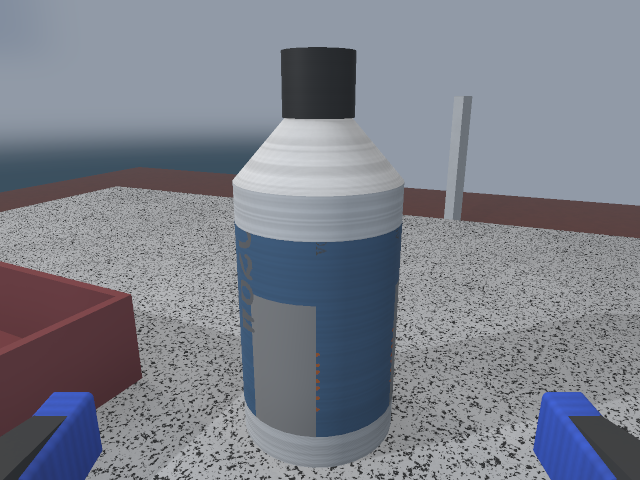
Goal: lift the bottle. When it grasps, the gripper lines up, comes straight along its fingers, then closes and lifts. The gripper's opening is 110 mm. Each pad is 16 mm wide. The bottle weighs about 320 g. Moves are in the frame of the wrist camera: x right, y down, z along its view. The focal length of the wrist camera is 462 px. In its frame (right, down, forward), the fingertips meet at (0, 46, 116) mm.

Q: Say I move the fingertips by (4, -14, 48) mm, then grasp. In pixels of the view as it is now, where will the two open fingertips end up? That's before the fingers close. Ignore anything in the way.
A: (173, 328) and (483, 328)

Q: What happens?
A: The fingers miss it, and close on air.

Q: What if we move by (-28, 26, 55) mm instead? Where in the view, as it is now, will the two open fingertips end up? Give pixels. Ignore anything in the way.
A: (94, 433) and (391, 433)

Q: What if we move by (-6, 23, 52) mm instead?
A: (152, 430) and (454, 430)
